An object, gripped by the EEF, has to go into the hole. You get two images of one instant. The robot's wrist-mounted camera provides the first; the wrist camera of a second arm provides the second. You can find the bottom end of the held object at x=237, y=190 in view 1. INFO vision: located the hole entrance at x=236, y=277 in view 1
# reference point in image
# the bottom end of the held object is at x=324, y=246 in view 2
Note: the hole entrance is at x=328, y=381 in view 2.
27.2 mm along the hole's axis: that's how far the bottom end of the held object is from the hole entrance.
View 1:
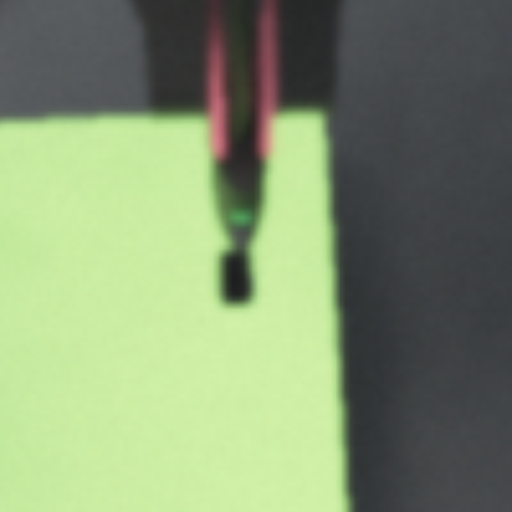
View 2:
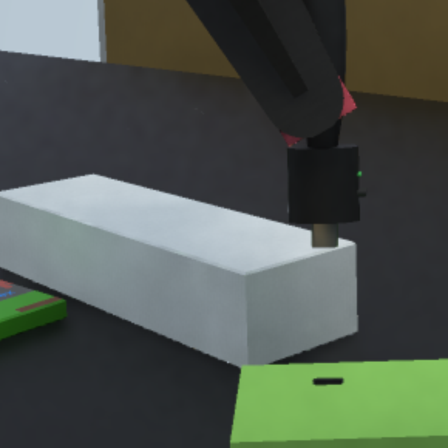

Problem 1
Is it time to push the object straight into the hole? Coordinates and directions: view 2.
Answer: Yes. It's lined up and straight, so slide it straight in.
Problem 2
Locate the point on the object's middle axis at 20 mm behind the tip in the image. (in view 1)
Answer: x=239, y=106
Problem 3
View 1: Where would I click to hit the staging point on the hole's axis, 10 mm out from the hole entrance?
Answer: x=236, y=248
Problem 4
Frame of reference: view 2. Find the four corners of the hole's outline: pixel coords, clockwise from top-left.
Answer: x=313, y=378, x=342, y=377, x=342, y=383, x=314, y=384
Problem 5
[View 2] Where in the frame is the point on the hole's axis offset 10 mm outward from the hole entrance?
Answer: x=327, y=332
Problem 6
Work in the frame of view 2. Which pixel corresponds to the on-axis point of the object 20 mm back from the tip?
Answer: x=322, y=143
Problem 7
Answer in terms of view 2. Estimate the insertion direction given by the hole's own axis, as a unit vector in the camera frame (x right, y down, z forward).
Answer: [0.02, 0.99, 0.13]
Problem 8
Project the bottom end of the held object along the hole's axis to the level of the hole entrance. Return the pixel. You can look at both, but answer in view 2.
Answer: x=328, y=381
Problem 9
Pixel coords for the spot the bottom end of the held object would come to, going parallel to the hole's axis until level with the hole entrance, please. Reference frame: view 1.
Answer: x=236, y=277
